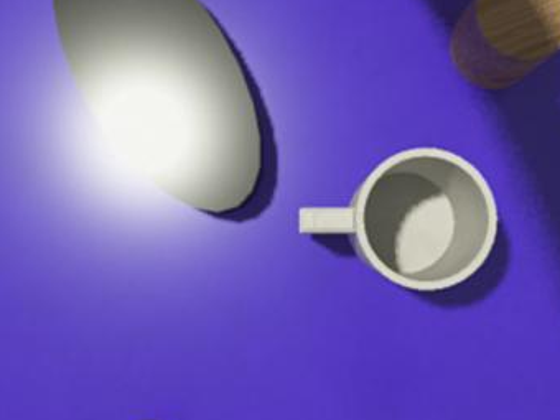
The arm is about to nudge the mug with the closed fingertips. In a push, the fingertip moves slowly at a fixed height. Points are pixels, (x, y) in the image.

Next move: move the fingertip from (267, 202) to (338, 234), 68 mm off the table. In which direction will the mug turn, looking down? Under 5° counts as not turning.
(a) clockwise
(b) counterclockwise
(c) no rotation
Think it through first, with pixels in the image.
In the image, it goes mostly right.
The center of mass is at (399, 221). Projected to the push's height, it's at (405, 220).
The push's line passes below the center of mass.
Pushing right, below the center of mass, turns it counterclockwise.
Answer: b
